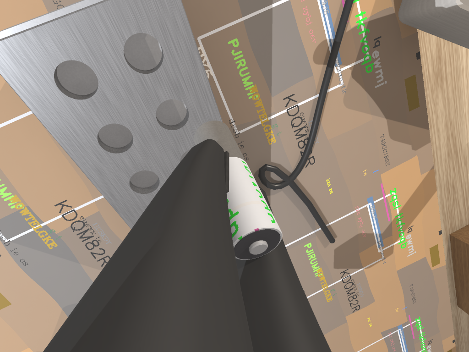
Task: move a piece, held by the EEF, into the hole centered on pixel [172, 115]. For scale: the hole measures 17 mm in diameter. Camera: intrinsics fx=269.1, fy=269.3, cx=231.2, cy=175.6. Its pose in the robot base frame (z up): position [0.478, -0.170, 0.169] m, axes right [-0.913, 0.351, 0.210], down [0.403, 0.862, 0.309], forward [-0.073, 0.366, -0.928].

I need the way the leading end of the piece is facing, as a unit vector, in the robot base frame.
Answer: [-0.06, -0.42, -0.90]
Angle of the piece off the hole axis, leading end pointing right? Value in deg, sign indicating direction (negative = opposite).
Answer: 3
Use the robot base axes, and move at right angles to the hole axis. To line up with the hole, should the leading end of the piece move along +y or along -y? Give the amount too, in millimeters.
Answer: 5.0 mm +y
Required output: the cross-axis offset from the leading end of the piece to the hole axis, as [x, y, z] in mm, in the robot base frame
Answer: [12.0, 5.0, -1.6]
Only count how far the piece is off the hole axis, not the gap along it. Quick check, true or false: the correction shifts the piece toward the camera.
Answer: False
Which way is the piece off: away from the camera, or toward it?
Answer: toward
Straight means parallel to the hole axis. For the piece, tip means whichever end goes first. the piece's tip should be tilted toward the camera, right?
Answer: no
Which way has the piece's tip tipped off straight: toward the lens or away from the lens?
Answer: Toward the lens, by 7°.
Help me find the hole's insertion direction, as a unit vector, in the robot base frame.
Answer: [0.00, -0.31, -0.95]
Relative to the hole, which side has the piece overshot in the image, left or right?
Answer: Right
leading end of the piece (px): x=212, y=136
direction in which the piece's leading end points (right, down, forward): [-0.28, -0.67, 0.69]
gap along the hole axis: 44.5 mm
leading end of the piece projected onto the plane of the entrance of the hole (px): x=190, y=97
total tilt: 8°
